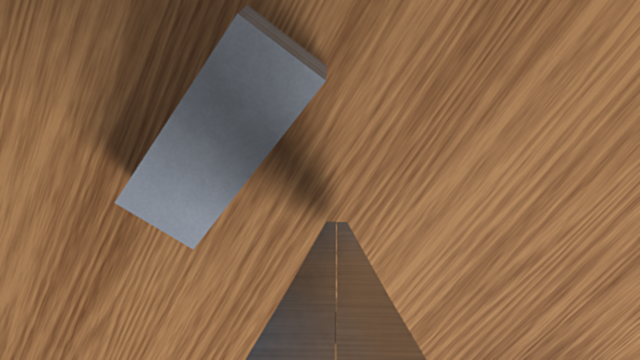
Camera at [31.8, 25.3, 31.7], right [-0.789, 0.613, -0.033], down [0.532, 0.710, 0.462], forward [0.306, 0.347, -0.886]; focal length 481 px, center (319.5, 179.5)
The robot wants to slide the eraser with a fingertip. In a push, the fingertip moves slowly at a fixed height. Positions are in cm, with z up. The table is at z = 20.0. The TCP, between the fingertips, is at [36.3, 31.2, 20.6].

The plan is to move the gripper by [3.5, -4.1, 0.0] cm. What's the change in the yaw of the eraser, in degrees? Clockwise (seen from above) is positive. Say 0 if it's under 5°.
35

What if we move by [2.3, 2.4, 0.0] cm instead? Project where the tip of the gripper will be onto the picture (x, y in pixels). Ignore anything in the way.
[324, 324]

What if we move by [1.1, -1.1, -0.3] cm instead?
[279, 220]
